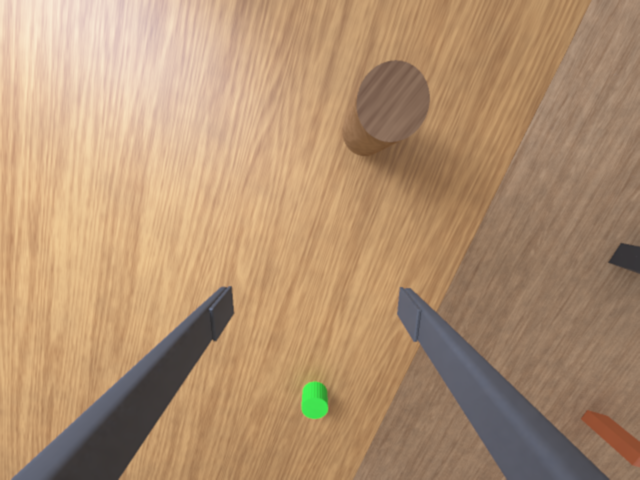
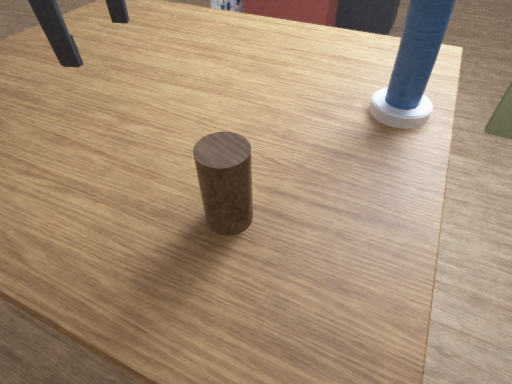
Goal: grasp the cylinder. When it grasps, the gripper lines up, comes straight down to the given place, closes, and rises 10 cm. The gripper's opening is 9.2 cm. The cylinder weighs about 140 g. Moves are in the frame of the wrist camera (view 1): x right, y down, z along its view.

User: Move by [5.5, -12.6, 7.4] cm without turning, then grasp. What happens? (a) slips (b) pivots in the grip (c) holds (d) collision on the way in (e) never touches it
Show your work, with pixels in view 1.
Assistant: Open fingertips: [328, 133] and [432, 135]
Their height above the table: 7.0 cm
Way in: clear.
The fingers overlap it by 3.0 cm from their tips.
Width at the pads: 5.0 cm
Once gripped, the pads press on it about 15° from head-on.
Weight: about 140 g
Center of mass: [376, 120], 1.7 cm horizontally from the middle of where it's gripped
The pads can hold that.
Answer: c

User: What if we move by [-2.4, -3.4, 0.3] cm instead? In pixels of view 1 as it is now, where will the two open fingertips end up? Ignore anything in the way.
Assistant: [194, 238] and [355, 240]

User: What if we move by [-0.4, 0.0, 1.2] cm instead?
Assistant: [234, 294] and [385, 295]

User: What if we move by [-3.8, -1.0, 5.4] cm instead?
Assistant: [210, 269] and [326, 270]

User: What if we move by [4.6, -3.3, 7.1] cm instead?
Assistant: [317, 240] and [424, 241]
